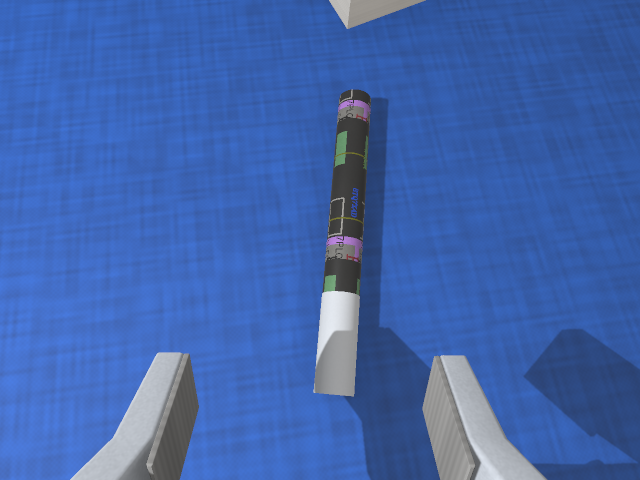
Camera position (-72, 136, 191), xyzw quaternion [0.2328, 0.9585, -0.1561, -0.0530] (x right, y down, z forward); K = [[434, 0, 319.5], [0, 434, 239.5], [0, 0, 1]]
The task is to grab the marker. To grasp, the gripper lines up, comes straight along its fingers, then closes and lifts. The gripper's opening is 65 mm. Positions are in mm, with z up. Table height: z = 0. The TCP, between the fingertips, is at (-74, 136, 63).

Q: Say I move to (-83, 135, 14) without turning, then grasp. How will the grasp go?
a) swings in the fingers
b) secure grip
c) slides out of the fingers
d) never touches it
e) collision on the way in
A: b

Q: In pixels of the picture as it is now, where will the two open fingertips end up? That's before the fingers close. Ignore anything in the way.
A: (247, 369) and (413, 371)
